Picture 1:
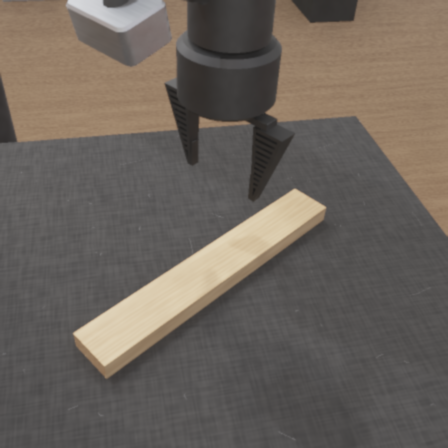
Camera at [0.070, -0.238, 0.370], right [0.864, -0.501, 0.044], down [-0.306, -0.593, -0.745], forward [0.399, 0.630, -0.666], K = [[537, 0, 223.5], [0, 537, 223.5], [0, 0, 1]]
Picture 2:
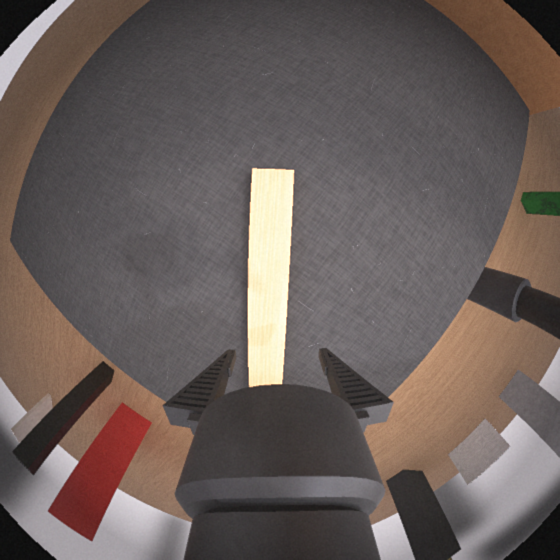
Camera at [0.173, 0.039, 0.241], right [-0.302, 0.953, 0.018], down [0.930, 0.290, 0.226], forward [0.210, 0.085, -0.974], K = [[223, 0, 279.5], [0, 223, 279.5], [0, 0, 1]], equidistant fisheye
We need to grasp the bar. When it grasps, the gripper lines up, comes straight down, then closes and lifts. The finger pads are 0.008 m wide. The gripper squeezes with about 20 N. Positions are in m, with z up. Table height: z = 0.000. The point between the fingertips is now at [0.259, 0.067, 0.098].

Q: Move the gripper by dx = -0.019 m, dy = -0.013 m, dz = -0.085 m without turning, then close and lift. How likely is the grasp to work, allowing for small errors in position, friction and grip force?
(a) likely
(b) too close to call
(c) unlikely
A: a

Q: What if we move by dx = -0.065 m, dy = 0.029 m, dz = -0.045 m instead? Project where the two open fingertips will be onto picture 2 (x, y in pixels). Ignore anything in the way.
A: [295, 272] and [362, 271]

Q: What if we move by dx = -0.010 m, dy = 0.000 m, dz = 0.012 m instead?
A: [236, 351] and [327, 349]

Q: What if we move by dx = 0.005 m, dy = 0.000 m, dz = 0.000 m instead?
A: [234, 359] and [315, 358]

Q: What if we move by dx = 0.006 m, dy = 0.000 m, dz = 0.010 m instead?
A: [232, 366] and [317, 366]
